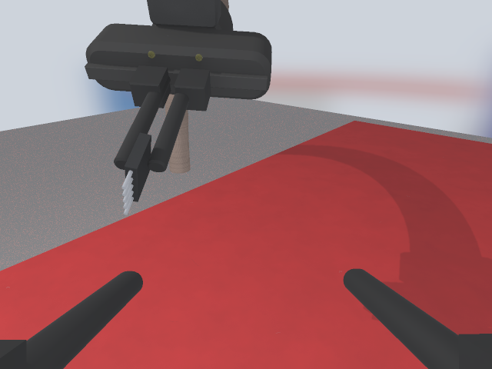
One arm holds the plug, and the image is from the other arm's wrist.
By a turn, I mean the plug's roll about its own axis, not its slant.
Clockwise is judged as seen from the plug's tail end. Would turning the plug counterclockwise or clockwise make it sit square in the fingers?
clockwise

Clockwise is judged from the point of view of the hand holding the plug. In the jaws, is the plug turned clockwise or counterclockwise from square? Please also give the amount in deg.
counterclockwise, 11.2°

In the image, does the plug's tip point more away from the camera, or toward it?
toward
